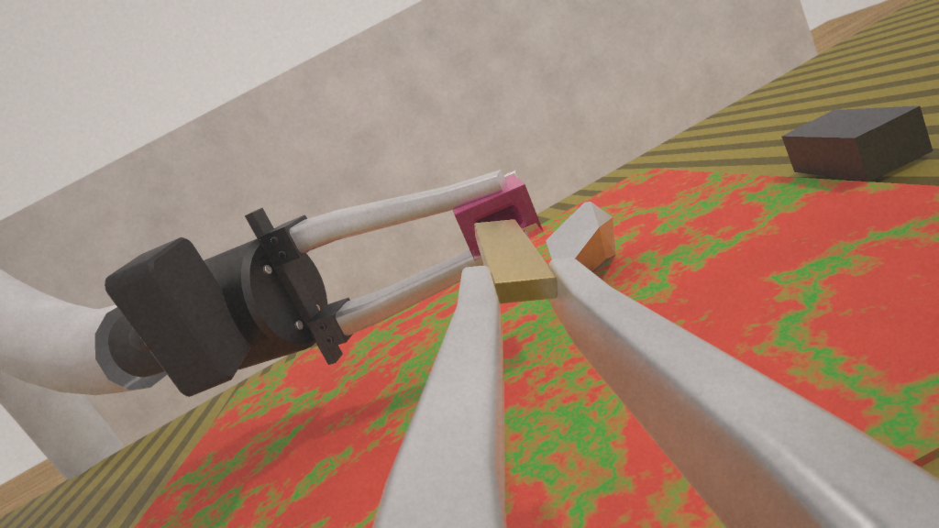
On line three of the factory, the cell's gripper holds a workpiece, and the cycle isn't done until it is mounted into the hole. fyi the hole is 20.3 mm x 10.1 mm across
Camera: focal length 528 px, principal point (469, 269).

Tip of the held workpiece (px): (495, 228)
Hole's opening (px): (499, 223)
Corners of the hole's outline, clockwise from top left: (474, 222), (516, 204), (524, 224), (482, 242)
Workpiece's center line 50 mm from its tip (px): (513, 264)
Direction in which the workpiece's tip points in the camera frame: [-0.06, -0.29, 0.96]
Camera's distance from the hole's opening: 23.6 cm
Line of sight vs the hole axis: 13°
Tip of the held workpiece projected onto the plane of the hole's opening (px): (488, 214)

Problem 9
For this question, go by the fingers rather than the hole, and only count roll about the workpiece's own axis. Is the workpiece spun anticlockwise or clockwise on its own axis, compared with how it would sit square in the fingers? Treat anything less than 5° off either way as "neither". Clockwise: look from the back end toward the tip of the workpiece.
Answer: neither

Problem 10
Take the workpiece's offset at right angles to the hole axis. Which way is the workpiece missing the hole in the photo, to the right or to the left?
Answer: It's missing it to the left.

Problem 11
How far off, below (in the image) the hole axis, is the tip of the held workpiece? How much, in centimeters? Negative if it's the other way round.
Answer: -0.40

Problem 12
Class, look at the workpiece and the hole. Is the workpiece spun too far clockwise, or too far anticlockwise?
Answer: clockwise

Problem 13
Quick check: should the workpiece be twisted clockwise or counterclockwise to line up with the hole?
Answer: counterclockwise
